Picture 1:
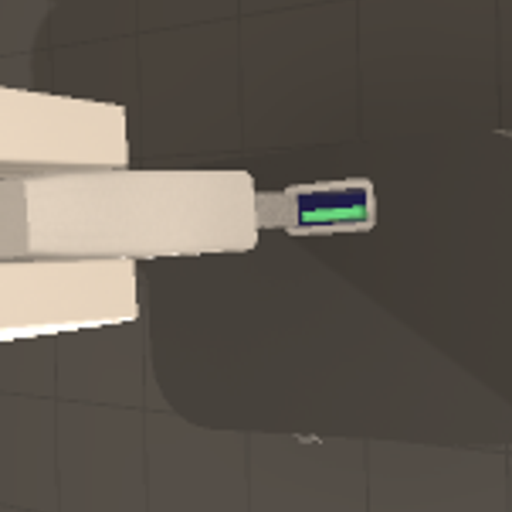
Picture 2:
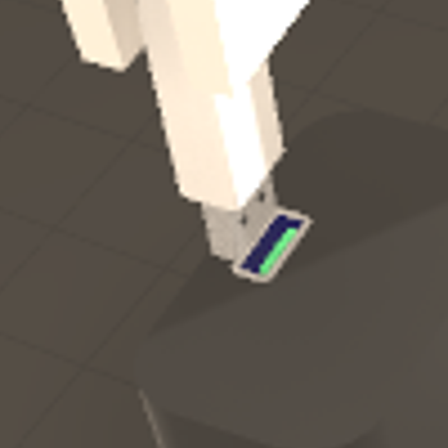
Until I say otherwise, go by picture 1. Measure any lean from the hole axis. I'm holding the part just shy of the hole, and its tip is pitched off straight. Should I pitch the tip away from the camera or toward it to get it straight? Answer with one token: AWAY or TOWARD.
TOWARD
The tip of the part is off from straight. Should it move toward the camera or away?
toward
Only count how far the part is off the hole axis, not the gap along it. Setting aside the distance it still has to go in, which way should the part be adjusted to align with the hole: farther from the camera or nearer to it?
Nearer
